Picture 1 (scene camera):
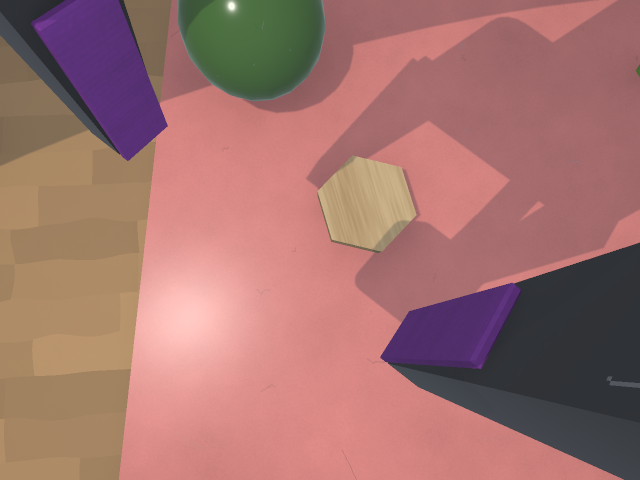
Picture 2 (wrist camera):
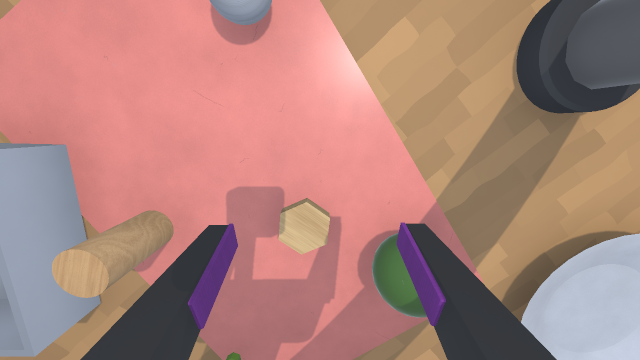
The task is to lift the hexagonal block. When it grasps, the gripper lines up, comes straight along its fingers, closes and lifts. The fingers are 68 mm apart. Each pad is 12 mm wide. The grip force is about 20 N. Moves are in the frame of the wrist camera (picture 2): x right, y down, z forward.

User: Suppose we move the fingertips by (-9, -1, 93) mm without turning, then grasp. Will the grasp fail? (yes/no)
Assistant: yes

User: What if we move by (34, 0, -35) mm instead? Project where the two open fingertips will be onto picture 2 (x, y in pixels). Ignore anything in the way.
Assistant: (315, 265) and (566, 262)

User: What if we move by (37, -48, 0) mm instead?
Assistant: (324, 119) and (485, 119)

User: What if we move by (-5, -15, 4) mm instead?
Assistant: (229, 198) and (384, 197)

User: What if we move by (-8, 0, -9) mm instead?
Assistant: (205, 240) and (384, 238)

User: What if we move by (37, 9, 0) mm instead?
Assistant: (325, 257) and (486, 255)

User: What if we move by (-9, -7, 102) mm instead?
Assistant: (268, 198) and (347, 198)

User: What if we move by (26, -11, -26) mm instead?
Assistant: (291, 219) and (510, 217)

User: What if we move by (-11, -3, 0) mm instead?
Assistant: (210, 226) and (372, 225)
